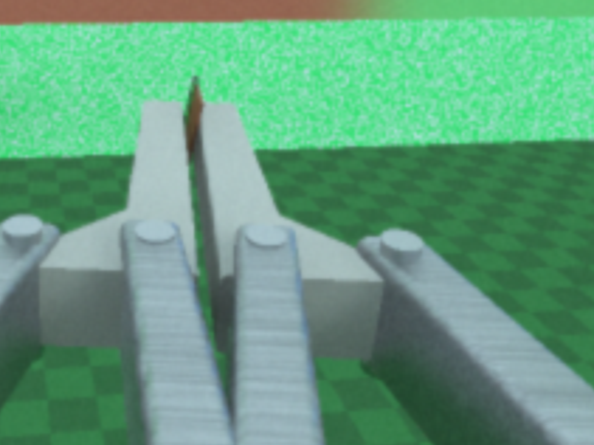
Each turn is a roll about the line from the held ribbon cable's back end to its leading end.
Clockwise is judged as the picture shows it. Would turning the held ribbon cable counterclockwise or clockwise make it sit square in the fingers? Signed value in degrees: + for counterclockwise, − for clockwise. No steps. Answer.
10.4
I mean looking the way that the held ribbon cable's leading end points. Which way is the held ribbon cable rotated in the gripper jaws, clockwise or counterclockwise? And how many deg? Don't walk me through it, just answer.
10.4° clockwise
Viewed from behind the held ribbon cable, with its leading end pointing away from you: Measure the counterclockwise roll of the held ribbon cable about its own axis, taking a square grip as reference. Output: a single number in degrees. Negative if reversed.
-10.4
